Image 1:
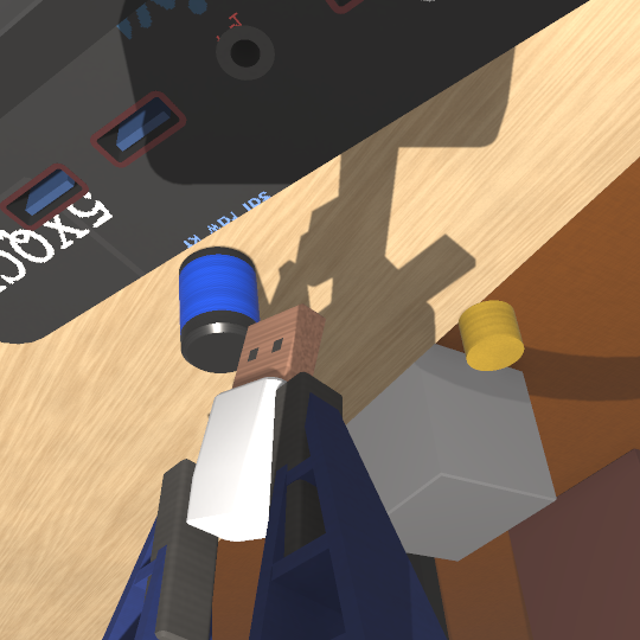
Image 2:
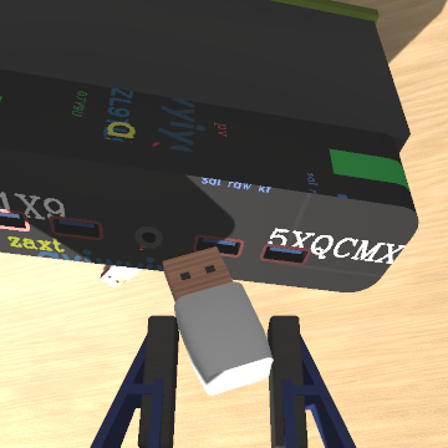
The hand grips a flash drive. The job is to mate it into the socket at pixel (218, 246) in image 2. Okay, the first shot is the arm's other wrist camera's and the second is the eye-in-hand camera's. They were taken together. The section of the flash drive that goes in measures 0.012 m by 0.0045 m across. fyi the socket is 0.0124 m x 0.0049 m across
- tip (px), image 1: (286, 321)
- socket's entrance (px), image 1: (137, 130)
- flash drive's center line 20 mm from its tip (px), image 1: (253, 453)
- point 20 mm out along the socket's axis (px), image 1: (124, 220)
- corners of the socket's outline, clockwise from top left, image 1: (95, 140), (157, 95), (181, 120), (119, 163)
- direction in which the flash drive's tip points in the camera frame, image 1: [0.19, -0.90, 0.39]
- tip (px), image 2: (190, 260)
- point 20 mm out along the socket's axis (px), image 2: (218, 300)
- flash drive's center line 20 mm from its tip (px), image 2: (221, 334)
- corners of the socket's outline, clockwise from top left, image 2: (198, 237), (241, 242), (237, 255), (196, 249)
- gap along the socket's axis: 28 mm
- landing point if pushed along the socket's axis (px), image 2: (193, 174)
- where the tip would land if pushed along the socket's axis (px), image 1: (284, 192)

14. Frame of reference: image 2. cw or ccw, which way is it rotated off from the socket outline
ccw

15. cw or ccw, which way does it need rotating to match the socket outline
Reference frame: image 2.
cw

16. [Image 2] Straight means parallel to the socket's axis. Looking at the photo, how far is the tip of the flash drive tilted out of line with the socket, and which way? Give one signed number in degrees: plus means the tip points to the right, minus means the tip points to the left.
-19°

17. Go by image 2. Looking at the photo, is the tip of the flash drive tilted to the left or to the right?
To the left.

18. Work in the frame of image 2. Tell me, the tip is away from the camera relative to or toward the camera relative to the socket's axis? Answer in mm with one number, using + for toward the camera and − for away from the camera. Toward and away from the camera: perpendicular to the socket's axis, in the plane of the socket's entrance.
23
